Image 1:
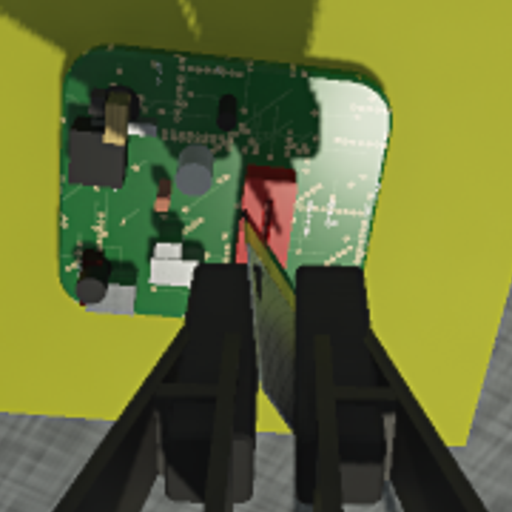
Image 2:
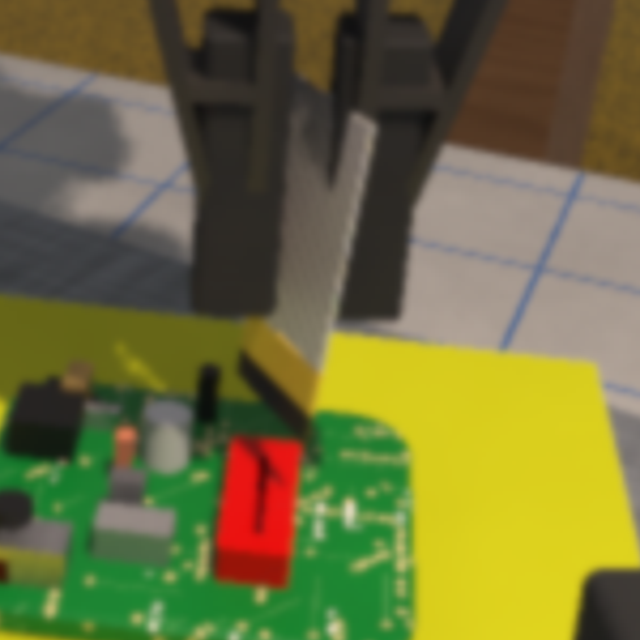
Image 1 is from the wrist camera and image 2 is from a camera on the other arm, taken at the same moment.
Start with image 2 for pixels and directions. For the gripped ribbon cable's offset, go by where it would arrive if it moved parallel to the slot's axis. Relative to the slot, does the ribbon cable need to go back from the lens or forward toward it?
Forward toward the lens, 5 mm.

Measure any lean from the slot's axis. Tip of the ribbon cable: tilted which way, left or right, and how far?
4° to the left

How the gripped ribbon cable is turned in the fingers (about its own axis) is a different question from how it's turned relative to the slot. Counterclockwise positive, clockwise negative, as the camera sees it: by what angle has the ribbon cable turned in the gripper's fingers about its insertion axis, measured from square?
29°

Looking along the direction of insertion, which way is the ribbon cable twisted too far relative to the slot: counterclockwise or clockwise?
counterclockwise

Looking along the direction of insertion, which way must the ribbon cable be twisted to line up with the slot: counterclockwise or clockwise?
clockwise

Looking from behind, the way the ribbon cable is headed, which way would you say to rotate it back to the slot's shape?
Clockwise.
